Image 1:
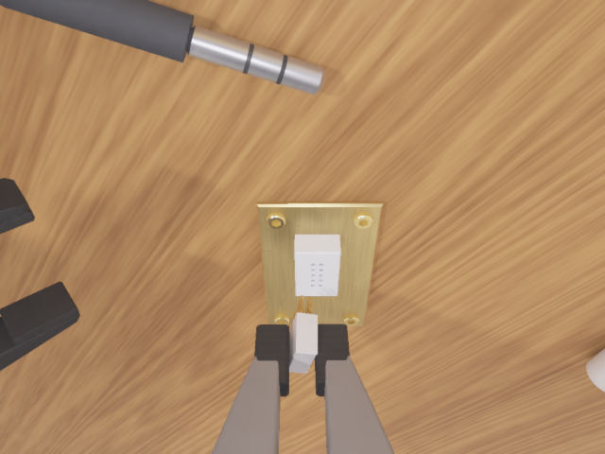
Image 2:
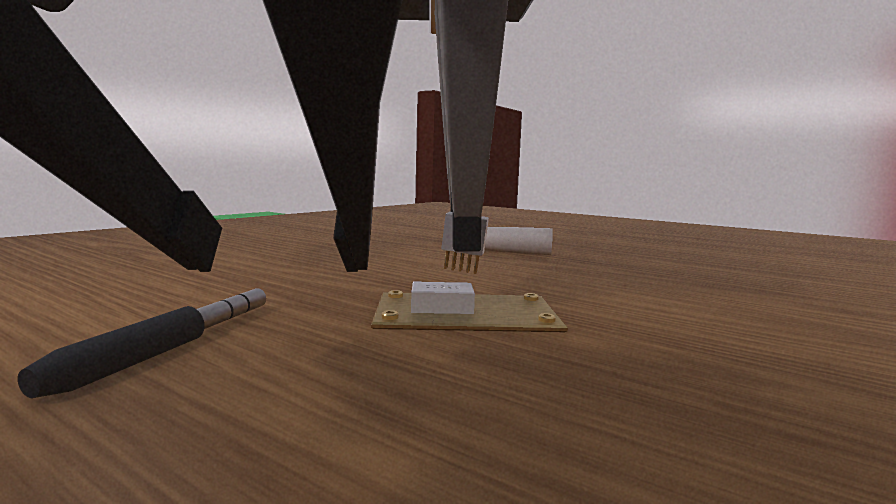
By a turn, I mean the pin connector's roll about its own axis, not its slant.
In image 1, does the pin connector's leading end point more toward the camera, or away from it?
away
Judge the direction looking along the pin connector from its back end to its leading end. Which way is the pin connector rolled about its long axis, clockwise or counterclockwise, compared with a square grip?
clockwise
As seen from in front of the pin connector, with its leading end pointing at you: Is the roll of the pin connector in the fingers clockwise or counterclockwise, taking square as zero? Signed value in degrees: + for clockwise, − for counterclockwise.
-12
